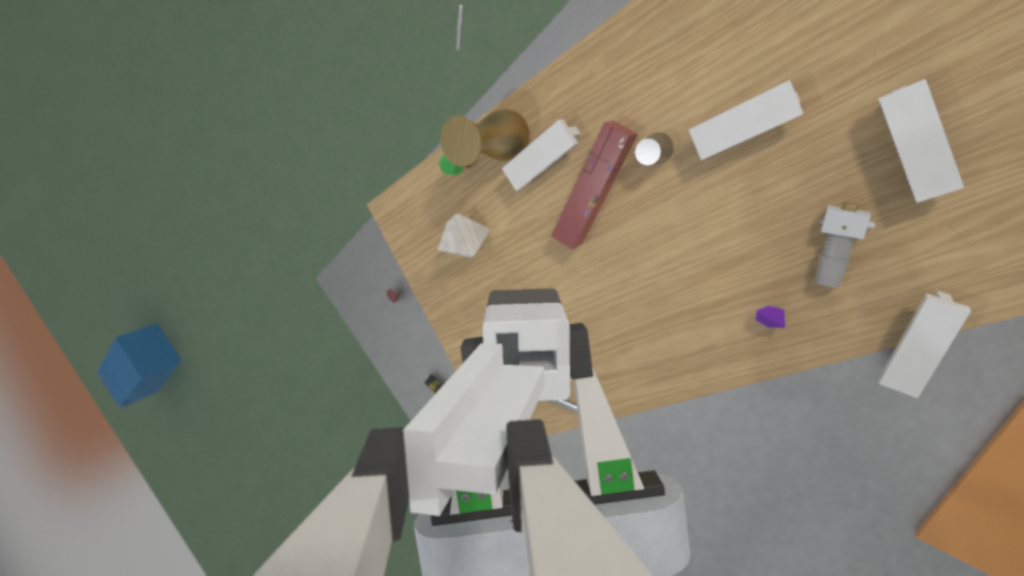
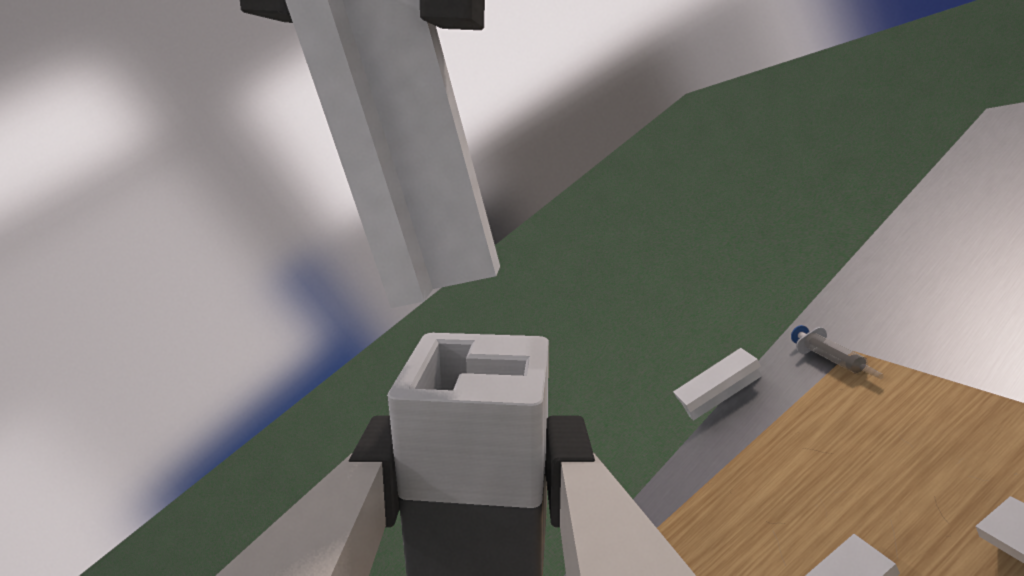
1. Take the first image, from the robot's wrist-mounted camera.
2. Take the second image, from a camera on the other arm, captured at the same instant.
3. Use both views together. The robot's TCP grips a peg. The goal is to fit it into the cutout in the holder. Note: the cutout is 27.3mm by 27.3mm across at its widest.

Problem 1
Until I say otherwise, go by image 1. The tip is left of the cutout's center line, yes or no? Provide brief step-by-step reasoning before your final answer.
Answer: Tip at [513, 374], cutout at [527, 361]
Gap along the axis ≈ 22.8 mm
Pushed straight in, it lands at [513, 355]
Its miss has a component of 13.8 px left
Scale that way ≈ 2.2 px/mm
Offset = 13.8 / 2.2 = 6.3 mm
Answer: Yes
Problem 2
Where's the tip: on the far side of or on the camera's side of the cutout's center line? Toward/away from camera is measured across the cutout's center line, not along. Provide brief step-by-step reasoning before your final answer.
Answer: Image 1: tip at [513, 374], cutout at [527, 361]
Image 2: tip at [451, 280], cutout at [475, 363]
Let g be the gap along the axis, d the offset away from image 1's camera, and s the offset to the right in image 1
s ≈ -6.3 mm
In image 1 it looks 4.8 mm out along the axis: 0.35 g + 0.94 d + 0.03 s = 4.8
In image 2 it looks 22.2 mm out along the axis: 0.88 g - 0.46 d - 0.08 s = 22.2
Solving: g = 23.0 mm, d = -3.2 mm
Answer: Camera's side
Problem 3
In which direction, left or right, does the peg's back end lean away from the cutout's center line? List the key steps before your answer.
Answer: Tip at [513, 374]
50 mm back along its center line: [477, 432]
If it were straight, that would be at [513, 432]
The difference has a component of 35.8 px left
At about 3.09 px/mm, that's 35.8 / 3.09 = 11.6 mm
Its back end leans asin(11.6 / 50) = 13° that way, so its tip points right
Answer: Left
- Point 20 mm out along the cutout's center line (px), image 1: [528, 378]
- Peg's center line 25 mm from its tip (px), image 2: [424, 189]
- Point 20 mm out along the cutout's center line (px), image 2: [472, 295]
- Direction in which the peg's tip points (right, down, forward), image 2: [0.24, 0.92, 0.31]
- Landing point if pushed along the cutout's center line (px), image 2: [455, 357]
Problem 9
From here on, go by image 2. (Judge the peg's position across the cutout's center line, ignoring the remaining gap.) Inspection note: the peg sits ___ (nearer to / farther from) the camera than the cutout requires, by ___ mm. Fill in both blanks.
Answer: Farther from, 4.4 mm
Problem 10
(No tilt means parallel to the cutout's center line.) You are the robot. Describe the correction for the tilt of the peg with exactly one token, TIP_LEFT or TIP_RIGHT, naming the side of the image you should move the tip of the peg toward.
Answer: TIP_LEFT
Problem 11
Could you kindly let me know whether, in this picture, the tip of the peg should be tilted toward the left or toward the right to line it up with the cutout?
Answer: The tip should be tilted toward the left.
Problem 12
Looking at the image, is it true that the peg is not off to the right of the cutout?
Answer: Yes
